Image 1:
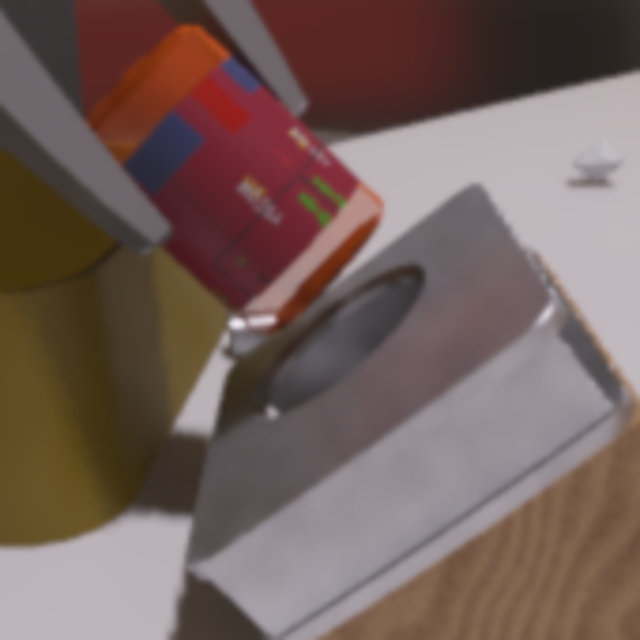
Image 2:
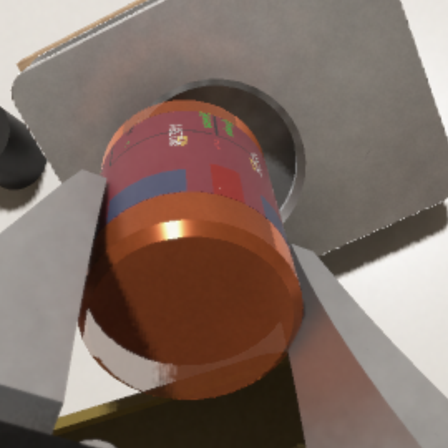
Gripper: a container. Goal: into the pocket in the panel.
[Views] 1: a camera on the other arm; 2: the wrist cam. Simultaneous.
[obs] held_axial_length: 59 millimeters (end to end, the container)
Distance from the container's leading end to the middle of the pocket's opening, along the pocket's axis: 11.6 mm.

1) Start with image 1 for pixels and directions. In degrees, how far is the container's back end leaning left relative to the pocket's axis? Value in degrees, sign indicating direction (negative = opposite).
7
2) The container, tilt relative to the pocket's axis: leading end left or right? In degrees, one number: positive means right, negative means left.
7
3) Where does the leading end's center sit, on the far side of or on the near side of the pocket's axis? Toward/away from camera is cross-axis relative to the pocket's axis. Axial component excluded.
Far side
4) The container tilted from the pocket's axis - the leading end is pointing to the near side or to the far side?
Near side
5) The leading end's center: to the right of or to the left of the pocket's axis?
Right
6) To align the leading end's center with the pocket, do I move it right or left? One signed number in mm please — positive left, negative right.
7.5
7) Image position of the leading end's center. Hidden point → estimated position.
(325, 273)
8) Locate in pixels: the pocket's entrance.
(336, 338)
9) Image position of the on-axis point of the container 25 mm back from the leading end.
(241, 195)
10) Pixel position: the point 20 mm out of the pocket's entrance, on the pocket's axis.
(277, 270)
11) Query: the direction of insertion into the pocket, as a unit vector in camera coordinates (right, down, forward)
[0.62, 0.75, 0.23]
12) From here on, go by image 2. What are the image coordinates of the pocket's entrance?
(214, 171)
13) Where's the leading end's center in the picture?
(183, 174)
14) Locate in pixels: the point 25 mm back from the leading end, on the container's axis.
(186, 225)
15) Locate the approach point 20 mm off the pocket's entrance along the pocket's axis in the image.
(219, 197)
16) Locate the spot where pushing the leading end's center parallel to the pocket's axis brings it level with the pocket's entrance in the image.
(182, 160)
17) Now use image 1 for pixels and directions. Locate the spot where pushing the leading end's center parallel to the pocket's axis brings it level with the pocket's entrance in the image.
(358, 311)
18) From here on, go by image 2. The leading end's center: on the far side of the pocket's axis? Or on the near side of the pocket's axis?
Near side
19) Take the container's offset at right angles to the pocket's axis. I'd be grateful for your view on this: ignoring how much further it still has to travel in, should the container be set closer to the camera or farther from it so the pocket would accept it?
farther
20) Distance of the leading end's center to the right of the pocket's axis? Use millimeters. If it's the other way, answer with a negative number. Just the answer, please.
-7.9
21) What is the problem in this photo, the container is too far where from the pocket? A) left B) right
A
